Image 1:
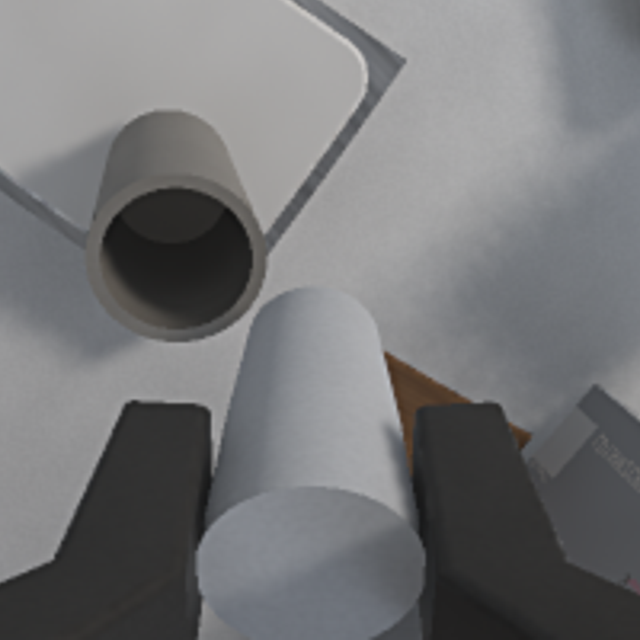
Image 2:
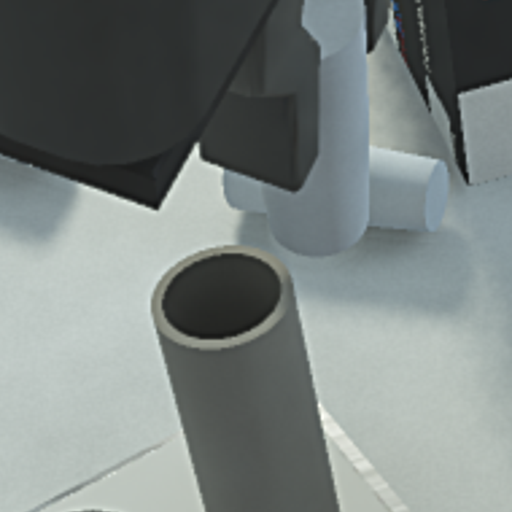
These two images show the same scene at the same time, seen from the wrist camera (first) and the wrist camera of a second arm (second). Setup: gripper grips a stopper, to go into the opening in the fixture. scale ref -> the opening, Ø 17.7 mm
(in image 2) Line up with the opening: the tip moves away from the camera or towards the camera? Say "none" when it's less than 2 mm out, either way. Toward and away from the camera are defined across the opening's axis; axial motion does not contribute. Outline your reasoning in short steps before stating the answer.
Image 2: tip at (318, 216), opening at (221, 295)
Image 1: tip at (313, 342), opening at (176, 259)
Let g be the gap along the axis, d the offset away from image 2's camera, and s the offset to the right in image 2
s ≈ 16.3 mm
In image 2 it looks 7.9 mm out along the axis: 0.73 g + 0.69 d - 0.03 s = 7.9
In image 1 it looks 14.6 mm across the axis (right is positive): 0.87 d + 0.49 s = 14.6
Solving: g = 4.3 mm, d = 7.6 mm
Answer: towards
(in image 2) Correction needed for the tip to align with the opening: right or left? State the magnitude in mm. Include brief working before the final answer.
Tip at (318, 216), opening at (221, 295)
Gap along the axis ≈ 4.3 mm
Pushed straight in, it lands at (322, 237)
Its miss has a component of 111.0 px right
Scale that way ≈ 6.8 px/mm
Offset = 111.0 / 6.8 = 16.3 mm
Answer: left, 16.3 mm
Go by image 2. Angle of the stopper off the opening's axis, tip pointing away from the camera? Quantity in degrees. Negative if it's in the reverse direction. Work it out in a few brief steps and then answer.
Tip at (318, 216)
10 mm back along its center line: (313, 174)
If it were straight, that would be at (308, 165)
The difference has a component of 8.7 px towards the camera
At about 4.52 px/mm, that's 8.7 / 4.52 = 1.9 mm
Its rear end leans asin(1.9 / 10) = 11° that way, so its tip points away from the camera
Answer: +11
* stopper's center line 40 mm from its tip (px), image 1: (311, 544)
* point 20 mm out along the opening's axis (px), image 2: (197, 193)
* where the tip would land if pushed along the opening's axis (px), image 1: (308, 331)
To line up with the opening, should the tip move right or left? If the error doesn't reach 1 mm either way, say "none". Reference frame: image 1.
left
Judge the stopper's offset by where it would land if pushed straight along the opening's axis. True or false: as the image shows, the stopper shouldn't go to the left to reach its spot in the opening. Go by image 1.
False
